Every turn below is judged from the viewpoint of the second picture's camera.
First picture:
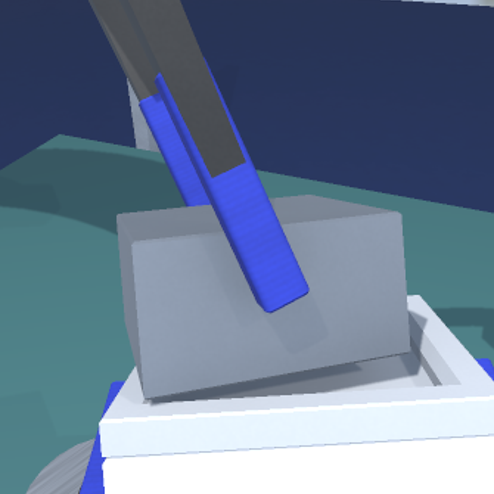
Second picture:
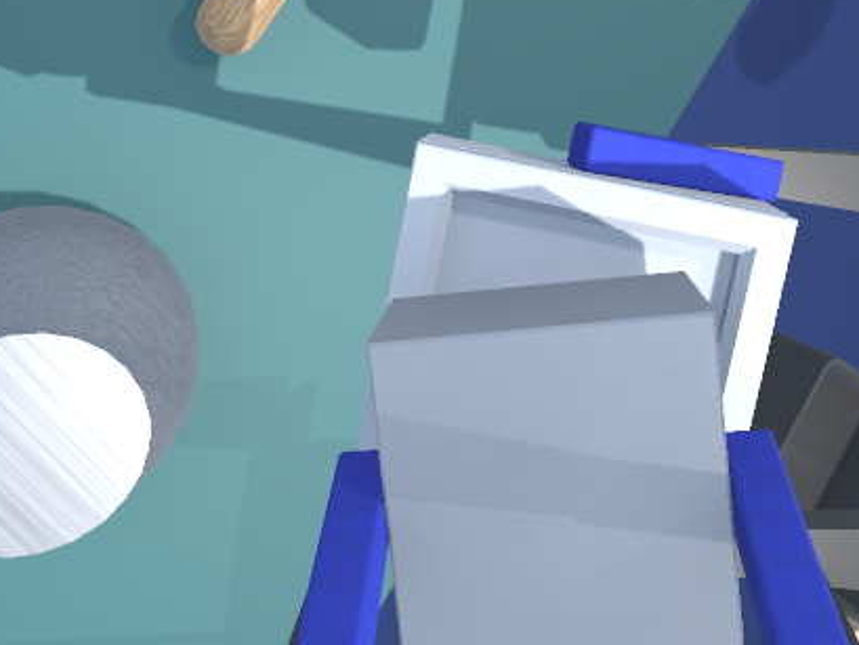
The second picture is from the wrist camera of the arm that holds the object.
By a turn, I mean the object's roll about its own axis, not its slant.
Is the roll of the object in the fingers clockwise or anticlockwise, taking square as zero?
anticlockwise
